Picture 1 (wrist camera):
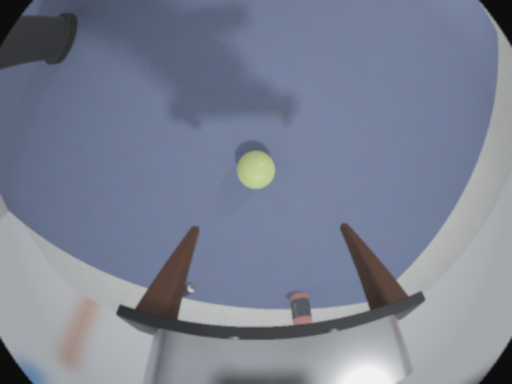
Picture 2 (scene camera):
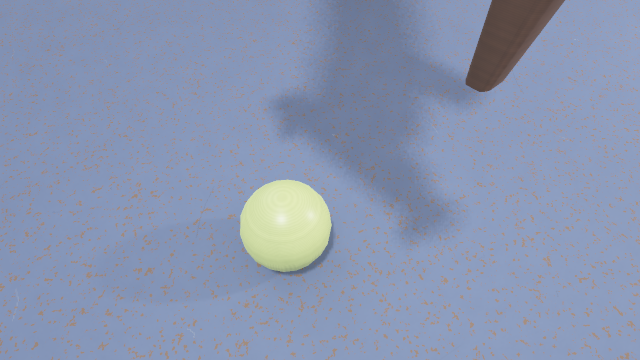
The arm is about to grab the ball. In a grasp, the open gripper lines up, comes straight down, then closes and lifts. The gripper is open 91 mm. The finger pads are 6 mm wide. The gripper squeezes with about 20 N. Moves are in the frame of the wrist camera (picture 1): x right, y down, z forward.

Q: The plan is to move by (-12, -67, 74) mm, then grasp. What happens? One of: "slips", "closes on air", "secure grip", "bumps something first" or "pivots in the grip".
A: closes on air
